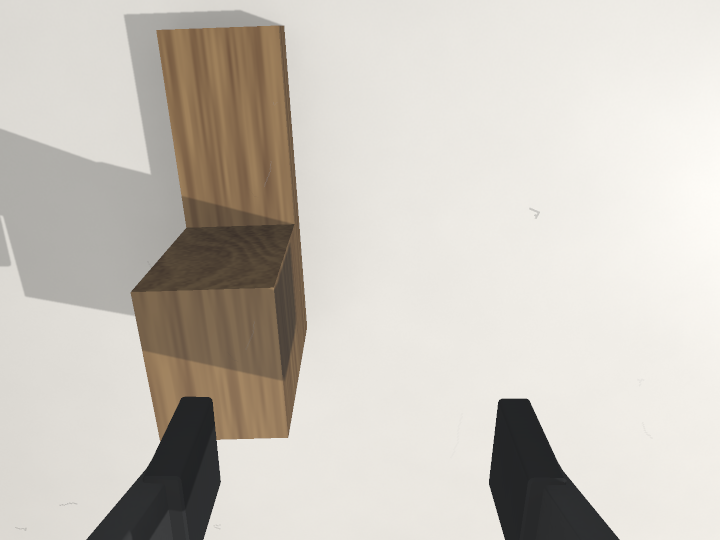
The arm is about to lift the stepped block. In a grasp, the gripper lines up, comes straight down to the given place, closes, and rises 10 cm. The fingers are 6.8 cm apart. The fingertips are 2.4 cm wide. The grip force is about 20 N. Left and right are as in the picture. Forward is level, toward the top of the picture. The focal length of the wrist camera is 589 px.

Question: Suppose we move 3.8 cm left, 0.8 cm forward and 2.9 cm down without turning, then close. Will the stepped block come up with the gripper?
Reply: Yes

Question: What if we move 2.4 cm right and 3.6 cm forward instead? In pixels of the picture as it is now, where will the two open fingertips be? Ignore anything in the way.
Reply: (308, 309) and (612, 311)

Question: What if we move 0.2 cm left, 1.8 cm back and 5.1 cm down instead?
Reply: (250, 386) and (451, 387)
